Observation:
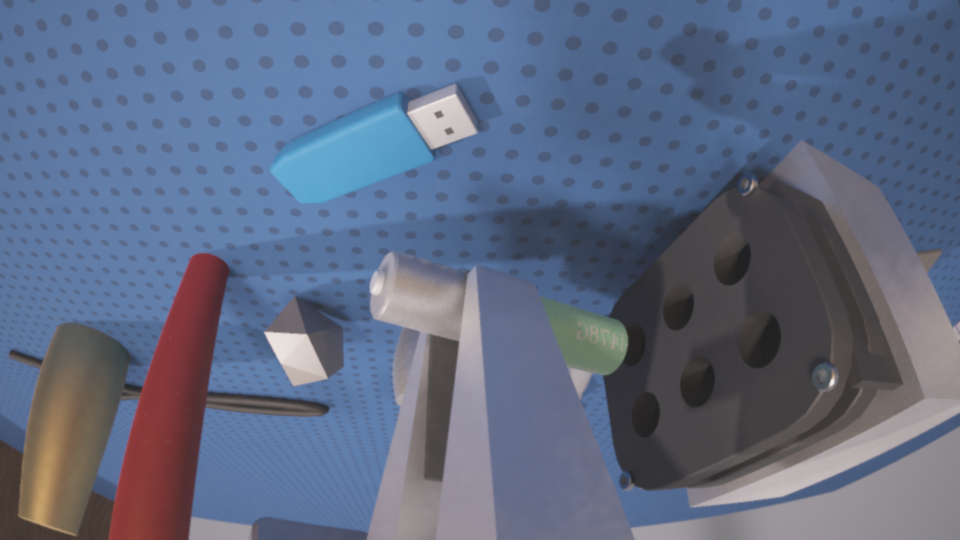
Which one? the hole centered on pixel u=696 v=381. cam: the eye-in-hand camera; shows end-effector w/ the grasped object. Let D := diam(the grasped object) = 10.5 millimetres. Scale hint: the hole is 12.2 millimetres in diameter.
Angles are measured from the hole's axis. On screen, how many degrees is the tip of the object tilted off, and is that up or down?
5.0°, down
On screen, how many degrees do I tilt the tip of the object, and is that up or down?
5.0°, up
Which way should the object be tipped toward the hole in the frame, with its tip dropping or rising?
rising
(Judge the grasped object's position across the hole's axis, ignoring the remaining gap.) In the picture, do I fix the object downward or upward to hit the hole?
Fix it downward in the picture.
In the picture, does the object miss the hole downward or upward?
It misses upward in the picture.
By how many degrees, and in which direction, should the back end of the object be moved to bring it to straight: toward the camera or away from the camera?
8.0°, away from the camera
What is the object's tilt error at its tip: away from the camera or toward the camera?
The tip is off by 8.0° away from the camera.
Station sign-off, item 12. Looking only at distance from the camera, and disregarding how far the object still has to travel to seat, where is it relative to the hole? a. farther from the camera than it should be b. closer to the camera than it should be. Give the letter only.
b
